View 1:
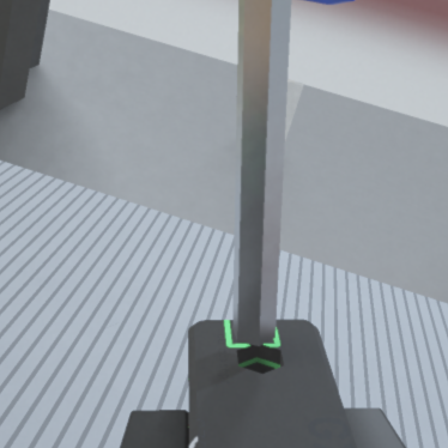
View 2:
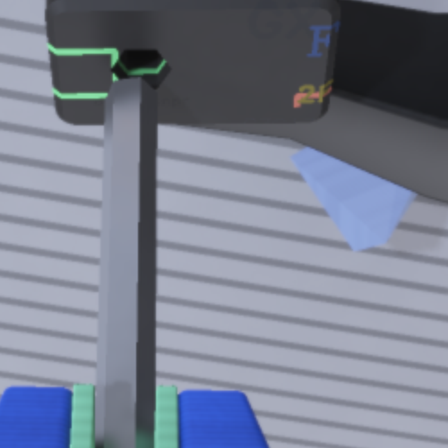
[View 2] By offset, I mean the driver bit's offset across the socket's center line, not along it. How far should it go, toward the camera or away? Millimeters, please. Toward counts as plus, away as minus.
+0.7 mm
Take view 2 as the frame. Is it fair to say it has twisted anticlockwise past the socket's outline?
Yes
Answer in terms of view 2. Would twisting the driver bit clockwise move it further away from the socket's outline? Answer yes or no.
No
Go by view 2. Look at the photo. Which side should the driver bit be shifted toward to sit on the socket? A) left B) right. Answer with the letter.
B
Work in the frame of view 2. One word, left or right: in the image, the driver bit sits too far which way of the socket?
left
